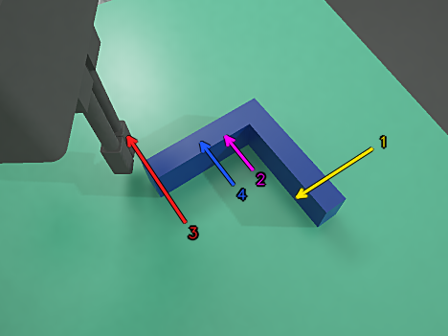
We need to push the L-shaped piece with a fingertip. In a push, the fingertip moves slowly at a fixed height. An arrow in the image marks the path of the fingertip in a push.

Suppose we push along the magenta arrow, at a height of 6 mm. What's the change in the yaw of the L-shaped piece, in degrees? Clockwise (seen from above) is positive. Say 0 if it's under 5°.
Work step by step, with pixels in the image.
The push goes from [252, 169] to [225, 136].
In the image, it goes mostly up.
The center of mass is at [246, 157]. Projected to the push's height, it's at [246, 162].
The push's line passes through the center of mass.
Pushing up, through the center of mass, slides it with almost no turn.
Answer: 0
